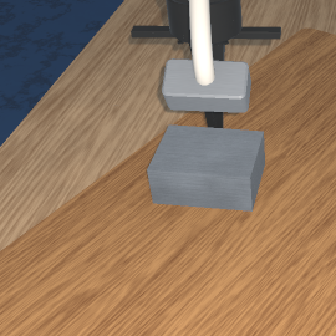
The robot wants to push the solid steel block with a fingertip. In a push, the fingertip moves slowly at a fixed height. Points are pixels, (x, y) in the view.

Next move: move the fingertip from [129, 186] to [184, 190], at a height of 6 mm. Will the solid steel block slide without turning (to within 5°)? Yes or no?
No

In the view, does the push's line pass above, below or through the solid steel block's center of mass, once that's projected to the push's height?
Below it

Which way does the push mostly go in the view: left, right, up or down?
right
